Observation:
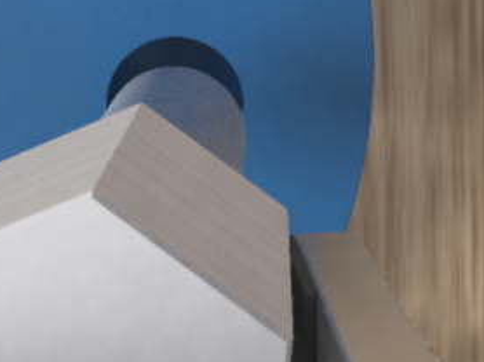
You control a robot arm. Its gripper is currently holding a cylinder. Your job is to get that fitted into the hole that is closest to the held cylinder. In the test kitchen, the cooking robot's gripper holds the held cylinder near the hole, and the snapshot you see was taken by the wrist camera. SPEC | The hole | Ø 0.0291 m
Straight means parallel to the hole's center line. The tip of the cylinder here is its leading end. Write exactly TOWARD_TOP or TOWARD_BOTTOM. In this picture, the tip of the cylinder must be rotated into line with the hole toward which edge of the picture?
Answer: TOWARD_TOP
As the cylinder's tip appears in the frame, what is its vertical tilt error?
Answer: Tip tilted down
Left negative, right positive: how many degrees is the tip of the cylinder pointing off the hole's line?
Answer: 5°
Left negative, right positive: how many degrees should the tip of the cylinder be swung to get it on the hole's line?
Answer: -5°
